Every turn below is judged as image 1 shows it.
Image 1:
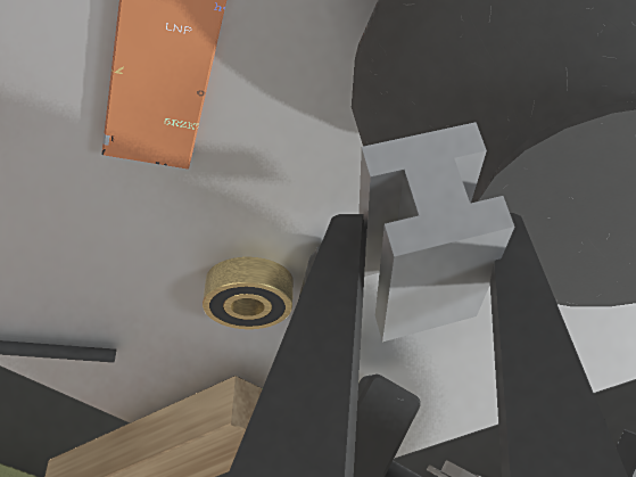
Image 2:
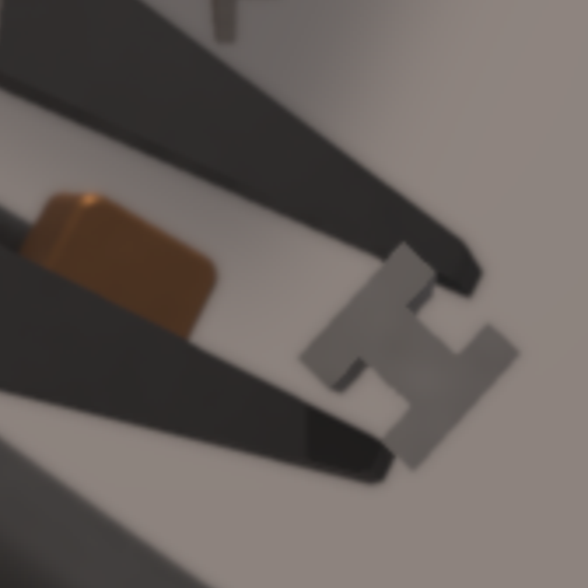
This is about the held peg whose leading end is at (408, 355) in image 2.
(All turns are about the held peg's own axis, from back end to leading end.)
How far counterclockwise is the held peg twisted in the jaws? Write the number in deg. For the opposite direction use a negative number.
16.5
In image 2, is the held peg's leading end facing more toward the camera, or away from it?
toward
